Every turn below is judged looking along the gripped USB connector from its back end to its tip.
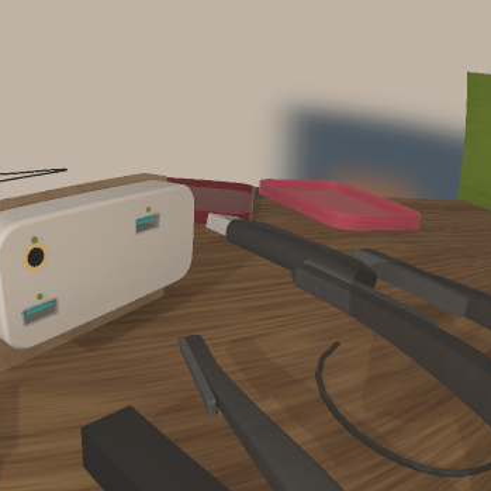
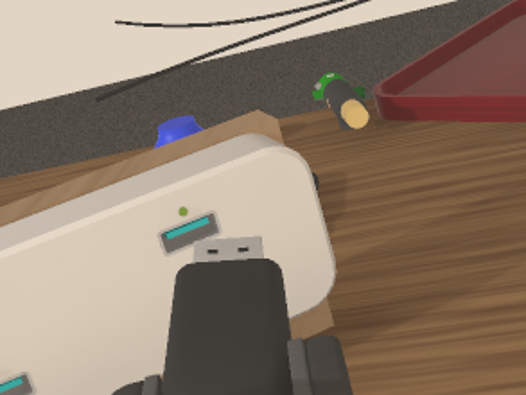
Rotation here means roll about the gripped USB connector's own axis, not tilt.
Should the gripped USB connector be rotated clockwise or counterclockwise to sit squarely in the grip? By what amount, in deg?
Counterclockwise, 12°
